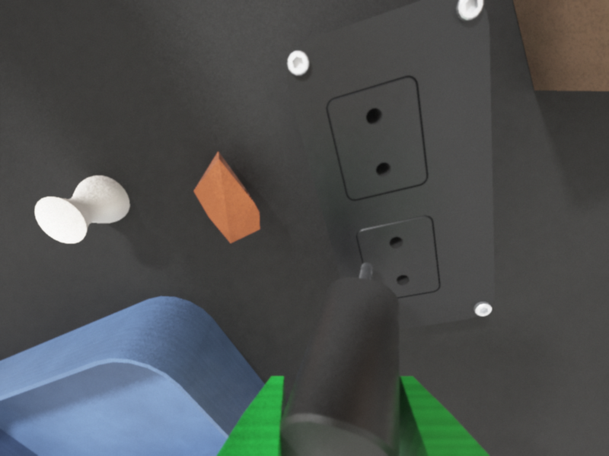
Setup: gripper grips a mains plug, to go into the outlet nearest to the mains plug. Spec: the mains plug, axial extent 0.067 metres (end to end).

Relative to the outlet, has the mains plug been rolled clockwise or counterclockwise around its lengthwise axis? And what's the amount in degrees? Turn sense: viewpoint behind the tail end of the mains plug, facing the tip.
16° clockwise
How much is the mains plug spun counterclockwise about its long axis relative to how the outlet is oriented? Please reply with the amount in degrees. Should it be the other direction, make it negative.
-16
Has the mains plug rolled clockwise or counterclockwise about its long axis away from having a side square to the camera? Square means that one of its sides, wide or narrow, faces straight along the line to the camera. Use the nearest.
Counterclockwise
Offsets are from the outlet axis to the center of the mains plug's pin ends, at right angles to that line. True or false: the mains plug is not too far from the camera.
False
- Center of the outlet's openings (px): [399, 262]
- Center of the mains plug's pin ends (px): [364, 285]
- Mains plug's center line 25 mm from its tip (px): [357, 330]
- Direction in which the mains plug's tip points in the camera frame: [0.28, -0.44, 0.86]
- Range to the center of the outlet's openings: 13.1 cm
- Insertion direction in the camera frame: [0.07, -0.43, 0.90]
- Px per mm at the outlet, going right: 2.5
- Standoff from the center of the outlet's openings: 8.2 mm
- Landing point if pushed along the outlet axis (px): [362, 274]
